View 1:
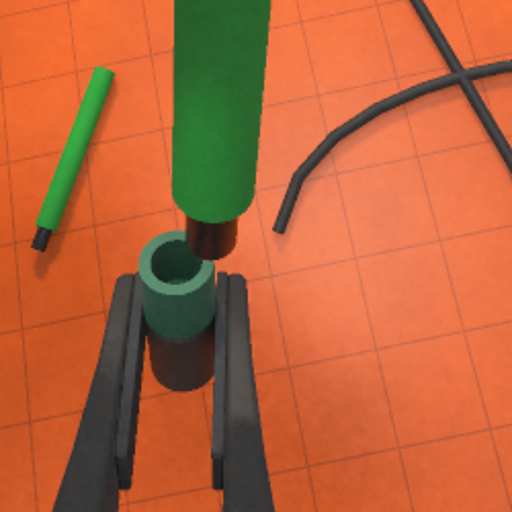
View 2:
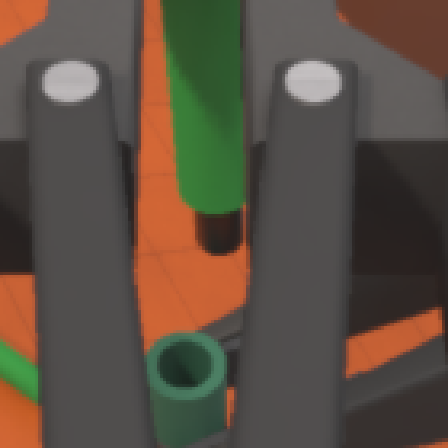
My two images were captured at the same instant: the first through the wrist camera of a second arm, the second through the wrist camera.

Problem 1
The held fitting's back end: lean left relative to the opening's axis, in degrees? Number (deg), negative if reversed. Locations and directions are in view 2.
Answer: 3
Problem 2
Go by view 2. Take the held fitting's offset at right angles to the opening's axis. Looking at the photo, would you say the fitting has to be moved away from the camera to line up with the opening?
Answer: No
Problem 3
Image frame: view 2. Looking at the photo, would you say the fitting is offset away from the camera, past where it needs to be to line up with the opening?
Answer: Yes
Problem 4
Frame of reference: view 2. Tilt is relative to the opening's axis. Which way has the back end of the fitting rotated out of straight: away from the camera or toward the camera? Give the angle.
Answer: Away from the camera, 3°
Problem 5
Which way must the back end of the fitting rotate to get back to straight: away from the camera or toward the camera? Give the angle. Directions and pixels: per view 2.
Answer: Toward the camera, 3°
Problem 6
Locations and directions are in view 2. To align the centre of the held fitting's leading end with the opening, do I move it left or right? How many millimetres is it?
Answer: left, 4.5 mm
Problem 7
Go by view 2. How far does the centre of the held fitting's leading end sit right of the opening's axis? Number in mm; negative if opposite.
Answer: 4.5
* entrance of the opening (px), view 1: (176, 261)
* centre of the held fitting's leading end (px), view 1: (210, 240)
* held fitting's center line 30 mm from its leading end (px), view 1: (220, 41)
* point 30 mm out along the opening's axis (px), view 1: (162, 96)
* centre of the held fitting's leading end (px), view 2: (220, 238)
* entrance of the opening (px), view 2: (185, 364)
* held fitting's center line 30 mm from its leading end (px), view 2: (205, 44)
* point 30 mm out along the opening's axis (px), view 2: (179, 192)
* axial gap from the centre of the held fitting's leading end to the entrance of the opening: 13.8 mm
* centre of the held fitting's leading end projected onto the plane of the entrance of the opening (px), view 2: (221, 313)
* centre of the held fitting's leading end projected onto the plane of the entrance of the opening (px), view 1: (214, 309)
